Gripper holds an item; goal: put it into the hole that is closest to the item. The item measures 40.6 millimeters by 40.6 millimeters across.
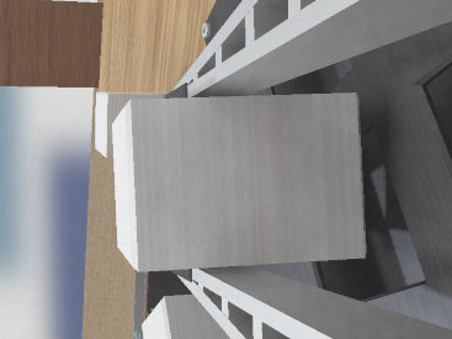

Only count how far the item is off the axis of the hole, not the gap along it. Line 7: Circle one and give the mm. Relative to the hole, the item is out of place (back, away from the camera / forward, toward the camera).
Back, away from the camera, 2.3 mm
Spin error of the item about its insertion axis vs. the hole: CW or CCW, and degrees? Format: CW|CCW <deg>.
CW 23
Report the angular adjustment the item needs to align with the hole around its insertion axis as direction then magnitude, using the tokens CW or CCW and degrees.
CCW 23
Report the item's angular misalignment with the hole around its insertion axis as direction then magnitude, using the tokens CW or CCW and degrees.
CW 23
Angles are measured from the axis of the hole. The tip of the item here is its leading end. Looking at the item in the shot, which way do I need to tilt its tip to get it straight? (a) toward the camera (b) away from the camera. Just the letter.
b
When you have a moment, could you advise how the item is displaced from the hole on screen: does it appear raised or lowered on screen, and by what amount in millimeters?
Raised, 13.8 mm
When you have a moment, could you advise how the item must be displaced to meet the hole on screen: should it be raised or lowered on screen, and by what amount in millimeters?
Lowered, 13.8 mm
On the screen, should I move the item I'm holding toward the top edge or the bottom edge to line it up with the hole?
bottom
